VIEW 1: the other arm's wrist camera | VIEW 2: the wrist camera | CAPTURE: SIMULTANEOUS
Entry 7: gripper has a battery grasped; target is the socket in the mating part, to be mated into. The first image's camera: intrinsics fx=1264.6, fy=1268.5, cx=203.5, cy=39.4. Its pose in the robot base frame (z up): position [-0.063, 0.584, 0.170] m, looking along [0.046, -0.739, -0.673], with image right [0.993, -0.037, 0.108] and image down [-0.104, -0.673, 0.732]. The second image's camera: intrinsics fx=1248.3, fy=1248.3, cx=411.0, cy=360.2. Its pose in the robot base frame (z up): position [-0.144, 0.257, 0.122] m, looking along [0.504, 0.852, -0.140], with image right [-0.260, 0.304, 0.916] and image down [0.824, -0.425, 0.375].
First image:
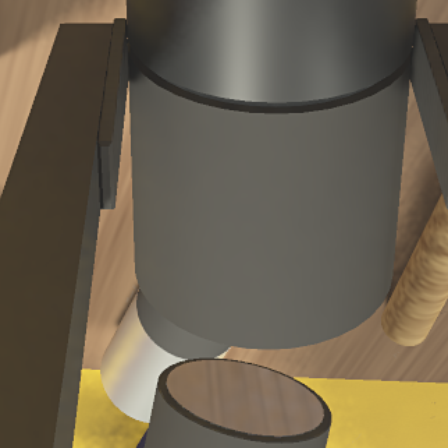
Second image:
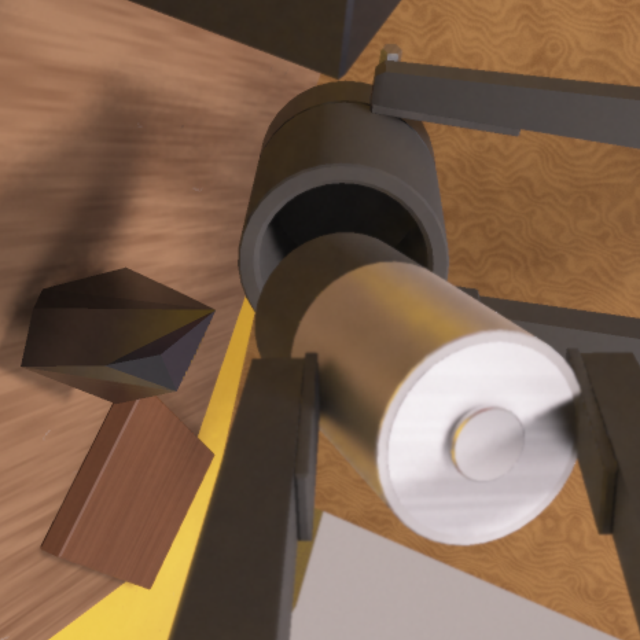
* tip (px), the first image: (245, 395)
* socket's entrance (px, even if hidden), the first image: (263, 263)
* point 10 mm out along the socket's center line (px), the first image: (261, 320)
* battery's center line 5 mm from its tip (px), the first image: (238, 427)
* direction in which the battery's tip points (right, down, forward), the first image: [0.19, -0.97, -0.16]
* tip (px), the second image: (339, 318)
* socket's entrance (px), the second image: (343, 265)
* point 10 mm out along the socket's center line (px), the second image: (342, 290)
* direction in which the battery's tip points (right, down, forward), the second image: [-0.38, -0.31, 0.87]
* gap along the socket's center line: 25 mm
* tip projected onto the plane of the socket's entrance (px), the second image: (341, 253)
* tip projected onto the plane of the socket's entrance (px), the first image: (247, 260)
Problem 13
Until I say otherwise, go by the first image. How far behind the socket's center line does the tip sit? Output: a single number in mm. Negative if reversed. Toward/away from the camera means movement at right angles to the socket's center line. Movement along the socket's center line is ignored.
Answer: +1
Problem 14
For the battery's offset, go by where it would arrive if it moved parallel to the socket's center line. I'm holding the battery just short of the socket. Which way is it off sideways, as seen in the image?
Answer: Left.
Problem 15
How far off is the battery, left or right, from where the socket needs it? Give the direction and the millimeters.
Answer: 2 mm left
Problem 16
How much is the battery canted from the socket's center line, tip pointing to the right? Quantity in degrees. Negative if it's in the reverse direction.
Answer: +10
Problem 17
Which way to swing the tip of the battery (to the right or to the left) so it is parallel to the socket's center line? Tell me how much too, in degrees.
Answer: left, 10 deg
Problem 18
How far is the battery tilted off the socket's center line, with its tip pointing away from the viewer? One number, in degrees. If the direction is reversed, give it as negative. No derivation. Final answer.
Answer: +20
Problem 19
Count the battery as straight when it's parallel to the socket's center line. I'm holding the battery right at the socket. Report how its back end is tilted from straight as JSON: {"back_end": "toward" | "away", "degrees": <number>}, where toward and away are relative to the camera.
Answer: {"back_end": "toward", "degrees": 20}
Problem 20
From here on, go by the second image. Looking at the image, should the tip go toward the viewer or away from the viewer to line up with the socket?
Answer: away
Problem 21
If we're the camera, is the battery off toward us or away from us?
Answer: toward us
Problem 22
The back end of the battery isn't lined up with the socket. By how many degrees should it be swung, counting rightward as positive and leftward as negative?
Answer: -20°
